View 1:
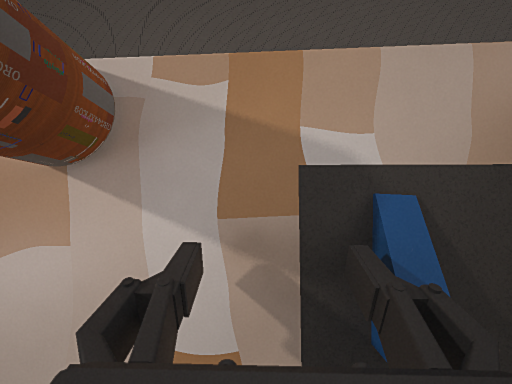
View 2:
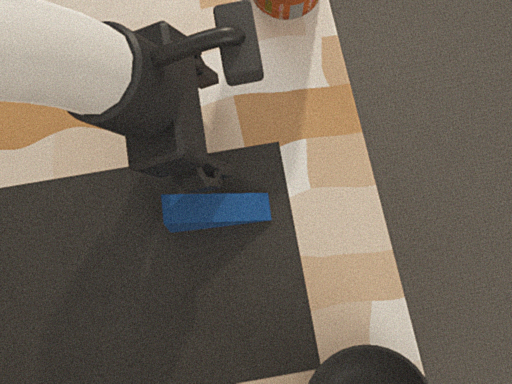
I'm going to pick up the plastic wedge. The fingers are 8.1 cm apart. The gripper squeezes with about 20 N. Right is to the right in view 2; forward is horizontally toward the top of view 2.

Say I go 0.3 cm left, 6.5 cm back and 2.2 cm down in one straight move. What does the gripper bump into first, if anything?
The plastic wedge
